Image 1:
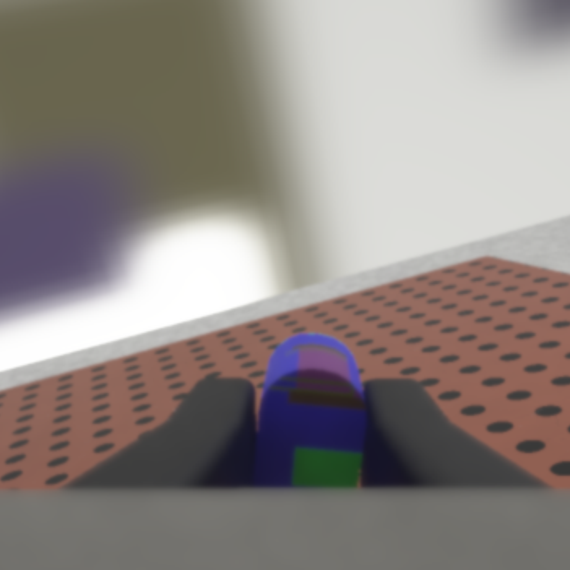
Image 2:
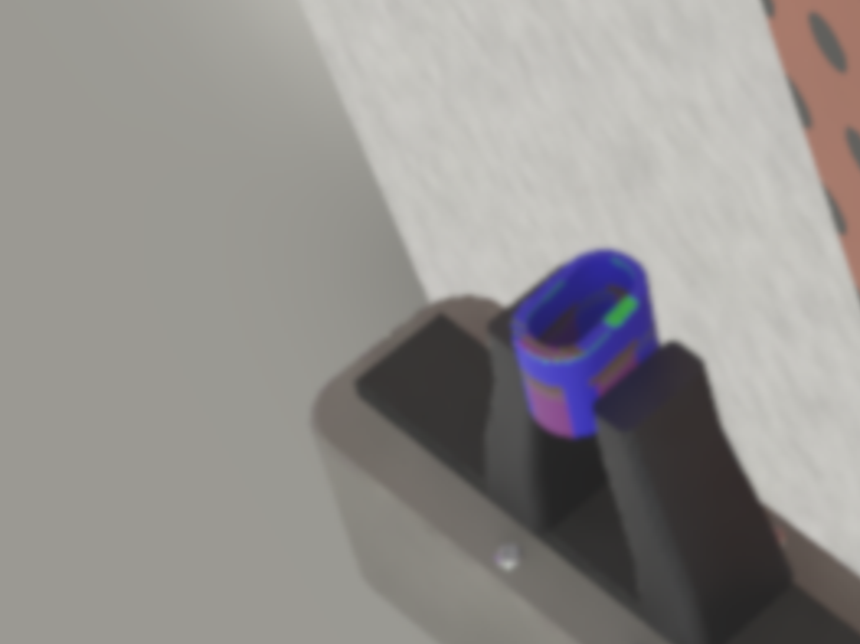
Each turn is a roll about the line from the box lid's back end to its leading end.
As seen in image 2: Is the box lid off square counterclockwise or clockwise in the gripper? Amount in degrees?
5° counterclockwise

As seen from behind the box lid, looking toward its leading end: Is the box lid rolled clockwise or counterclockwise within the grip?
Clockwise

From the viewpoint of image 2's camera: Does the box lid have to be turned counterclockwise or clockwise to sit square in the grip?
Clockwise

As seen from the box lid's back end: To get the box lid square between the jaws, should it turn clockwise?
No
